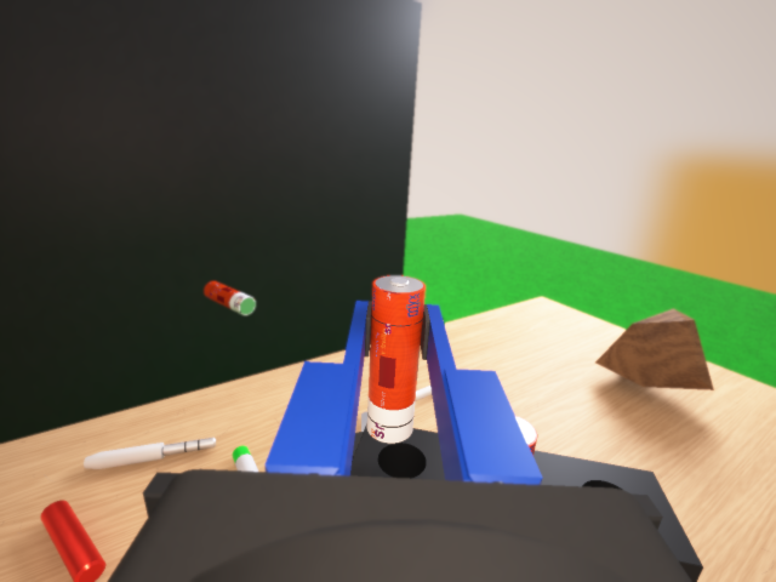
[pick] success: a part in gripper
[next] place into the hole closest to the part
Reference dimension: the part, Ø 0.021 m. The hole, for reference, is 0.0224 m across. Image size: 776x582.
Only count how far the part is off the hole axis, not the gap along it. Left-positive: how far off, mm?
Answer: 6.7 mm
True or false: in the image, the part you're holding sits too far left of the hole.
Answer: True
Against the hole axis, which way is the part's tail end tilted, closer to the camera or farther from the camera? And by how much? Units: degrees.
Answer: 0 deg
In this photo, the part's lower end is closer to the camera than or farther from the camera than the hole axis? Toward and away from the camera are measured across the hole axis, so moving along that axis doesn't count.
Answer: Farther
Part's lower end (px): [389, 427]
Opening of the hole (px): [402, 460]
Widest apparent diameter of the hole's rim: 49 px
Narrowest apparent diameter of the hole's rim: 36 px
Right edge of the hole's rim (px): [426, 462]
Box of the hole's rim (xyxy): [377, 442, 426, 479]
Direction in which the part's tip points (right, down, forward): [-0.05, 0.93, 0.36]
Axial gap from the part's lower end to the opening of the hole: 14.7 mm
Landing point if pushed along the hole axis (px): [388, 452]
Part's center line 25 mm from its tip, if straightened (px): [392, 380]
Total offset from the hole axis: 7.6 mm
